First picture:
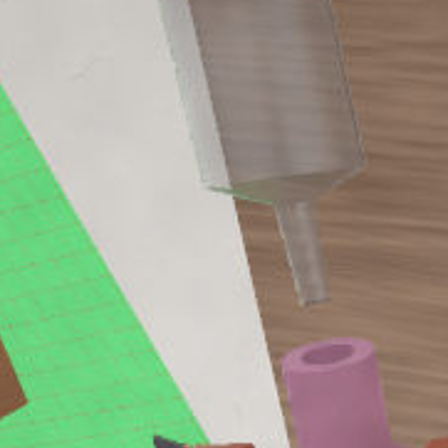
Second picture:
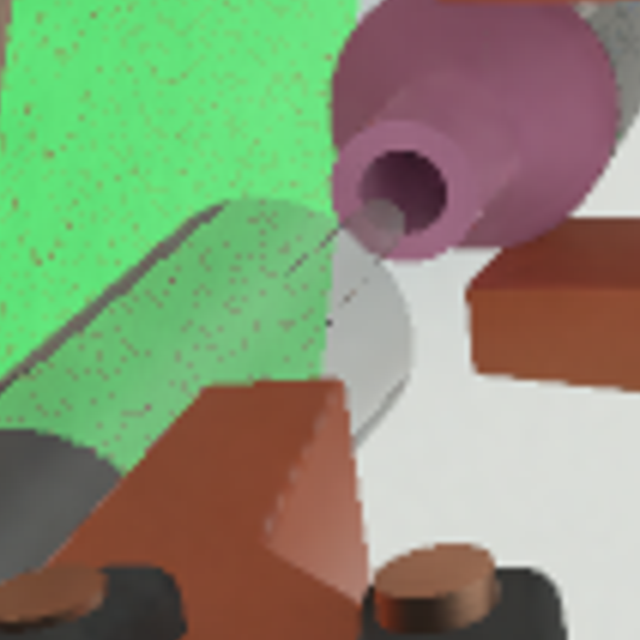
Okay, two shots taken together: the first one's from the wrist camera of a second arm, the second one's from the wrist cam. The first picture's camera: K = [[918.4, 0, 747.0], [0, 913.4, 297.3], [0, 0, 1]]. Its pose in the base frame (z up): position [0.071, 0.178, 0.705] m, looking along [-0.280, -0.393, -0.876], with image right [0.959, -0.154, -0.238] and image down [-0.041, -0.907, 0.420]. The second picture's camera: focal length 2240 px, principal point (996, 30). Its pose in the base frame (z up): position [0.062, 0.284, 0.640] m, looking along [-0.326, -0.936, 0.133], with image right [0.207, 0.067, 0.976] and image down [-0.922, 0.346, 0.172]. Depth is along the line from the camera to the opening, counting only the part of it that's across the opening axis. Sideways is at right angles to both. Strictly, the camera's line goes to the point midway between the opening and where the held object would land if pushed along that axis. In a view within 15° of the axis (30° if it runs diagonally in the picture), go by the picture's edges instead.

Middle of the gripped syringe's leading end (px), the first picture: (316, 301)
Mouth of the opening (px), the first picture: (328, 354)
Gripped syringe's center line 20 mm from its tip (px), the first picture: (278, 134)
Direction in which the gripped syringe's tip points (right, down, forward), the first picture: [0.14, 0.97, 0.17]
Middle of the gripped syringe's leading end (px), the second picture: (382, 222)
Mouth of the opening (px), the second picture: (403, 192)
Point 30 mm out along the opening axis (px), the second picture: (270, 346)
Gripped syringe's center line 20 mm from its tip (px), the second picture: (243, 362)
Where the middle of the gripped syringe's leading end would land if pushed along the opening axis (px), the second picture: (408, 191)
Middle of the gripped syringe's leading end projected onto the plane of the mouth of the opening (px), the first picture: (327, 355)
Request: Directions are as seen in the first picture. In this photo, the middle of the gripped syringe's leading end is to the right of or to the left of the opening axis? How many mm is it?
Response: 0.1 mm left
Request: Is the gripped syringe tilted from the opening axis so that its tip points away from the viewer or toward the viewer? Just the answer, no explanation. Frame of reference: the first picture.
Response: Toward
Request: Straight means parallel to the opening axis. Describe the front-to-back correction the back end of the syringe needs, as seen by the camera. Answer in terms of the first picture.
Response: Leaning toward the camera
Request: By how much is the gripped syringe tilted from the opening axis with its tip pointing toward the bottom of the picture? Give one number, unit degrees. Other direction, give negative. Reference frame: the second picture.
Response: -7
